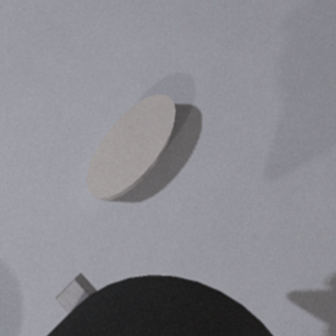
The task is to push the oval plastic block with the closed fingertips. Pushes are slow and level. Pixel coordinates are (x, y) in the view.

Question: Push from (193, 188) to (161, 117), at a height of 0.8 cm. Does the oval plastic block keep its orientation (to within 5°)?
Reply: No.

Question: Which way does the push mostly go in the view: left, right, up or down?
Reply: up
